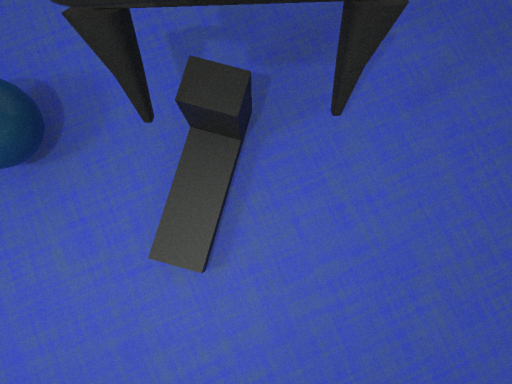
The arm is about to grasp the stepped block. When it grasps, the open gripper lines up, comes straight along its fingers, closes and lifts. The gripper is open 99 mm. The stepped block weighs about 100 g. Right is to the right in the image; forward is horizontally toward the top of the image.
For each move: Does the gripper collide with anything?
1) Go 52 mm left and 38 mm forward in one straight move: No.
